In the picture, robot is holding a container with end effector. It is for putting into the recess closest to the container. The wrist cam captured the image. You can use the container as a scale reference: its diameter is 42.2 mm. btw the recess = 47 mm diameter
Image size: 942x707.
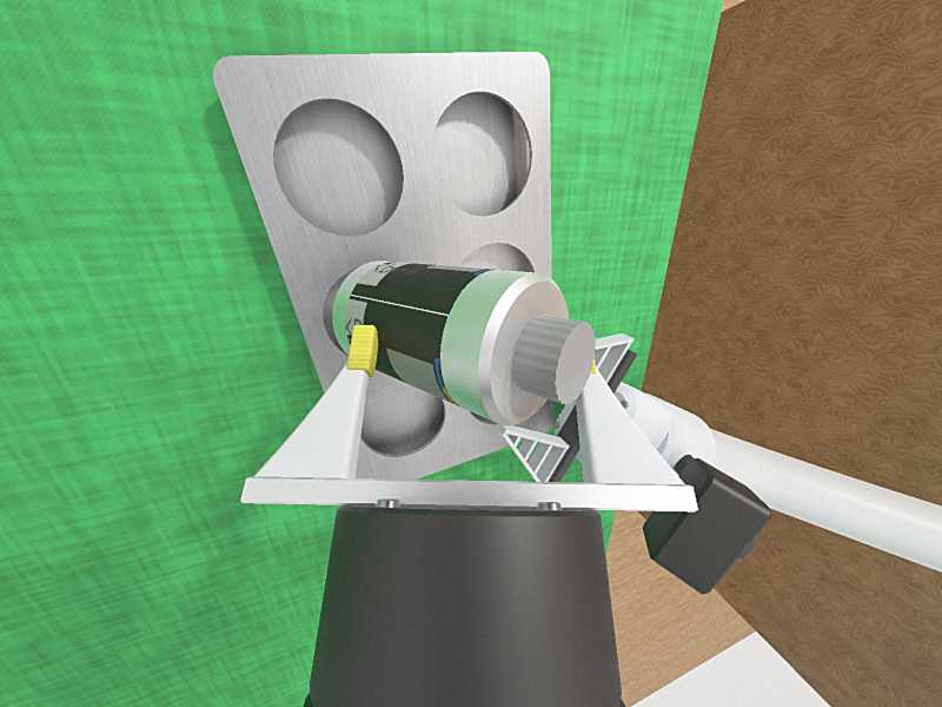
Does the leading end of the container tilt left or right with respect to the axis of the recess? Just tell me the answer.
left
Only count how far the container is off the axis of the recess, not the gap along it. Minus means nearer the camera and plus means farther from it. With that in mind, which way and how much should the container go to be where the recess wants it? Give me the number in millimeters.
+6.5 mm
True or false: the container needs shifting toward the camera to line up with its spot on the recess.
False
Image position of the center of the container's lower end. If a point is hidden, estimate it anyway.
[380, 314]
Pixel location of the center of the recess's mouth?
[378, 316]
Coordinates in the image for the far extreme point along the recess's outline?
[396, 359]
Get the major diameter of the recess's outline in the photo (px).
105
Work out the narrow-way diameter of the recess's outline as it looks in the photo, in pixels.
98
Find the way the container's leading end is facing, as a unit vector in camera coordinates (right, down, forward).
[-0.74, -0.22, 0.64]
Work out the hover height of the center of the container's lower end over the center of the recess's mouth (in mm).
18.7
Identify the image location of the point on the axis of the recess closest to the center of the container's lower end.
[383, 329]
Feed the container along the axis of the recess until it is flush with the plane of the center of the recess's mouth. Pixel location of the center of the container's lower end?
[375, 302]
